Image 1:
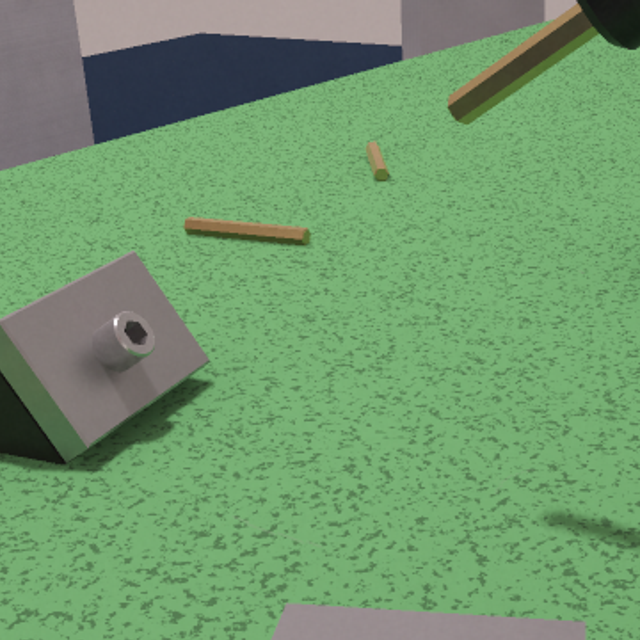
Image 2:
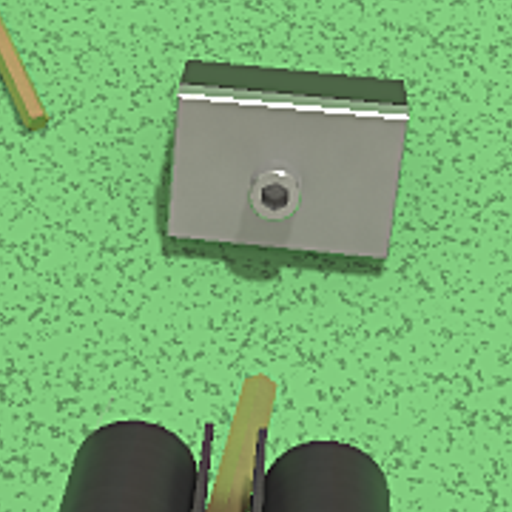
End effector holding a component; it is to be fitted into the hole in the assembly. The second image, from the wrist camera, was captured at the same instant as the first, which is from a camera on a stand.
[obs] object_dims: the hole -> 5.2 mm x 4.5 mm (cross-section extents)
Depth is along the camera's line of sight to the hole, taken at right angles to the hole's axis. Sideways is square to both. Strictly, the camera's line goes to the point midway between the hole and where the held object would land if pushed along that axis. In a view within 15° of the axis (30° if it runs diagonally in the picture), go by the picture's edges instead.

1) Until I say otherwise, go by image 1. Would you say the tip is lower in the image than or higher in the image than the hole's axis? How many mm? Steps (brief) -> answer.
Tip at (456, 111), hole at (136, 332)
Gap along the axis ≈ 72.7 mm
Pushed straight in, it lands at (138, 336)
Its miss has a component of 4.1 px down in the image
Scale that way ≈ 5.82 px/mm
Offset = 4.1 / 5.82 = 0.7 mm
=> 0.7 mm lower
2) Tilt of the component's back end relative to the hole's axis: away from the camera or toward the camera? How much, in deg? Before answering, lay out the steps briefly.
If it were straight, the component would be seen about 66° from end-on
It's seen about 62° from end-on
Its back end leans 66 - 62 = 4° toward the camera, so its tip points away from the camera
=> 4° toward
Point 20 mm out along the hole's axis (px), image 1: (210, 280)
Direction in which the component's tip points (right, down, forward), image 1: [-0.69, 0.36, 0.63]
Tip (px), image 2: (260, 389)
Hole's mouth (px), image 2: (274, 196)
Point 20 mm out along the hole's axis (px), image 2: (271, 238)
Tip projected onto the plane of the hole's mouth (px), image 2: (274, 200)
